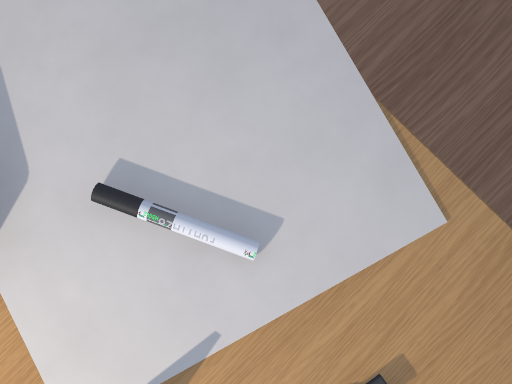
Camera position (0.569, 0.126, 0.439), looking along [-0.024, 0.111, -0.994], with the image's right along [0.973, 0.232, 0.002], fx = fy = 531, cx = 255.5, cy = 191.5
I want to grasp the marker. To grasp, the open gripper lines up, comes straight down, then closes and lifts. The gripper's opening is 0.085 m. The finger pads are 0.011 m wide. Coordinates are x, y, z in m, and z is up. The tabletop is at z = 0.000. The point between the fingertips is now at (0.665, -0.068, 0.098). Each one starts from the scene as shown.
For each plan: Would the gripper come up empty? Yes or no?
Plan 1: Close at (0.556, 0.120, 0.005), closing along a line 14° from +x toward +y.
Yes
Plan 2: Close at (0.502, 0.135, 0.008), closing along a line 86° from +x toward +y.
No
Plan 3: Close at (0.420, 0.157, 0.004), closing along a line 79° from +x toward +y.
Yes
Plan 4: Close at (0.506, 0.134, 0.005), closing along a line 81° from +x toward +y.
No
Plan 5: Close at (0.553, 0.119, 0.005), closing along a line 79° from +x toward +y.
No
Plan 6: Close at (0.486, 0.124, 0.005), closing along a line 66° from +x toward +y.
No
